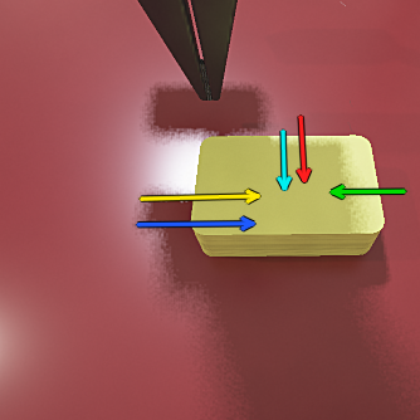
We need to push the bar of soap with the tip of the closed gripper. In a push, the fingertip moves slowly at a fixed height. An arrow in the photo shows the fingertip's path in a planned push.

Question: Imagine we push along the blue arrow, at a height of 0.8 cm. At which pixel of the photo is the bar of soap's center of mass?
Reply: [286, 195]

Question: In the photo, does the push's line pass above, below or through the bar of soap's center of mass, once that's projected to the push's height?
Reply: Below it

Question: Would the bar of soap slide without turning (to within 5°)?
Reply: No.
